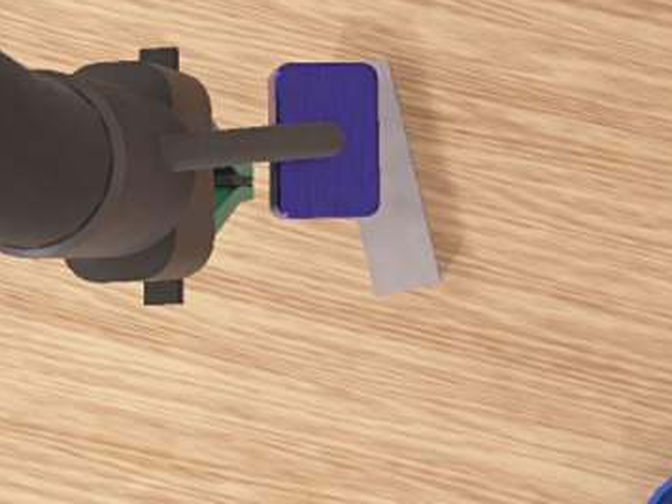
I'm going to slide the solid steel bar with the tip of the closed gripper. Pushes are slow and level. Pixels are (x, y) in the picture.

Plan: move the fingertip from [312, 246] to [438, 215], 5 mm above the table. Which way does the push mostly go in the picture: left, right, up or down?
right

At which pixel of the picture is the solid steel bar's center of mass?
[382, 177]

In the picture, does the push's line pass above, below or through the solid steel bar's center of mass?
Below it

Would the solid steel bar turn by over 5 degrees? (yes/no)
yes
